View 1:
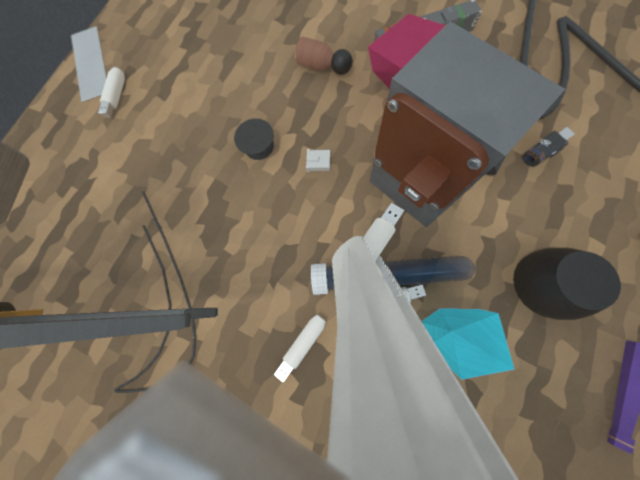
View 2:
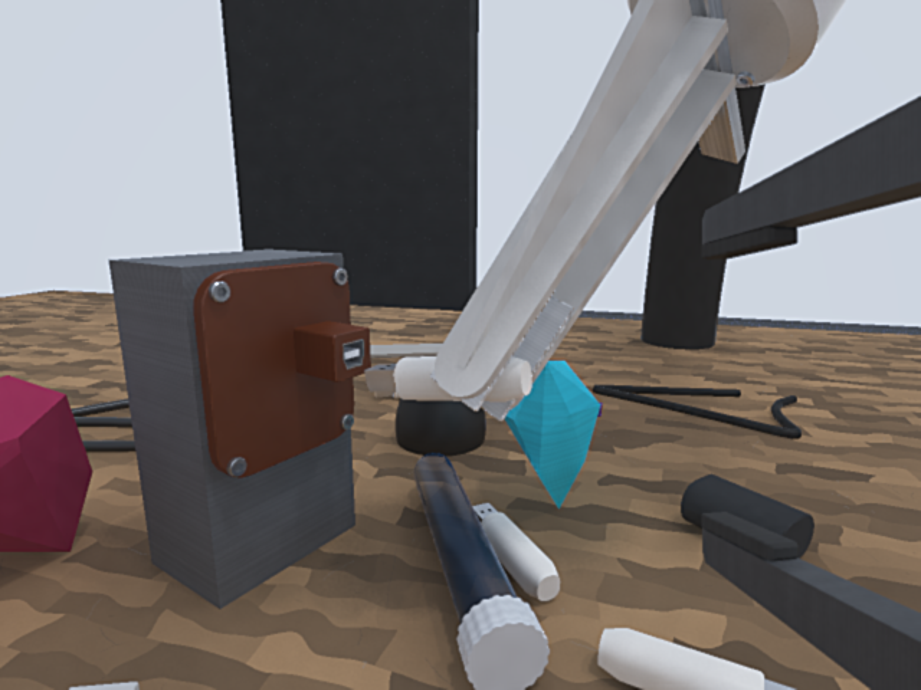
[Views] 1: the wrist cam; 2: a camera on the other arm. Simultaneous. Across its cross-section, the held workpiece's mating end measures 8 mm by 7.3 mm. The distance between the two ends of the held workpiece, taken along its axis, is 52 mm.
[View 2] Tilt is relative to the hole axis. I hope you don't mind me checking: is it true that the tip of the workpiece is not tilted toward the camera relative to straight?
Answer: No
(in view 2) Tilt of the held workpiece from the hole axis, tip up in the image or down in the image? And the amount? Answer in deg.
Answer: down, 10°
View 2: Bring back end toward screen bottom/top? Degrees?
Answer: Toward screen bottom, 10°
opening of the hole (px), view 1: (411, 194)
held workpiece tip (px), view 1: (396, 209)
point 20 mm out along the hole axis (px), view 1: (387, 220)
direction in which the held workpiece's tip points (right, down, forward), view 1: [0.58, -0.77, 0.27]
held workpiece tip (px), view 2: (372, 378)
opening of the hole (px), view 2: (353, 354)
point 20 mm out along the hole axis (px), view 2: (400, 363)
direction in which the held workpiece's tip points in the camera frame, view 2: [-0.89, 0.03, 0.46]
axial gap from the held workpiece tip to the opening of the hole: 9 mm
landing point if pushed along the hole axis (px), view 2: (351, 373)
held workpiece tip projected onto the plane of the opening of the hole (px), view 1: (407, 197)
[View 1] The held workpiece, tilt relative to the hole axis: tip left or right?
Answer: left
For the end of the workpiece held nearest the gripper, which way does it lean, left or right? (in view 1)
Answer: right
